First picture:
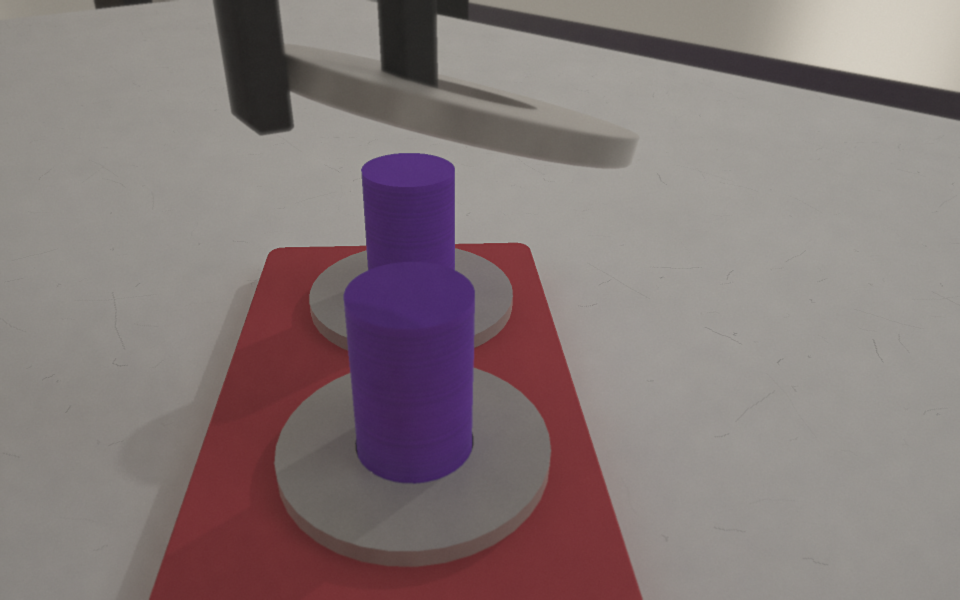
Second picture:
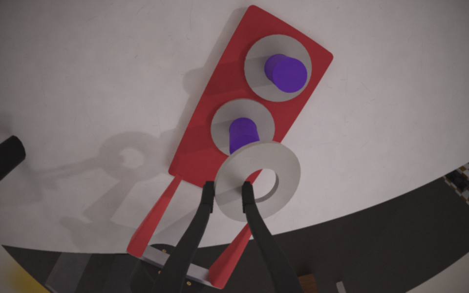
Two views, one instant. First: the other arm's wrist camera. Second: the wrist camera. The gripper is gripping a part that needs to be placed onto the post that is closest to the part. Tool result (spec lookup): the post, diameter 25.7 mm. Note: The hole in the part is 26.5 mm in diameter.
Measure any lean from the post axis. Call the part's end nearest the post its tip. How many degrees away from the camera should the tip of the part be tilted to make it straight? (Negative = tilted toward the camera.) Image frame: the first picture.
11°
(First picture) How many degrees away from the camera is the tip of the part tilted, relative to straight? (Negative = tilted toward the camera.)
-11°
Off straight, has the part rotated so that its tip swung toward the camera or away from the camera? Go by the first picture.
Toward the camera
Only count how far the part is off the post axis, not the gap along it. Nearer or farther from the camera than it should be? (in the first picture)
nearer
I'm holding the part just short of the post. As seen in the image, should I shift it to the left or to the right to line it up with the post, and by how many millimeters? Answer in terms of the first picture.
To the left, 8.5 mm
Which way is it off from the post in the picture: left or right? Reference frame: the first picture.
Right
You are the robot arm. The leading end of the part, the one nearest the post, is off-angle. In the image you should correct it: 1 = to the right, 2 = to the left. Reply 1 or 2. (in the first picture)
1
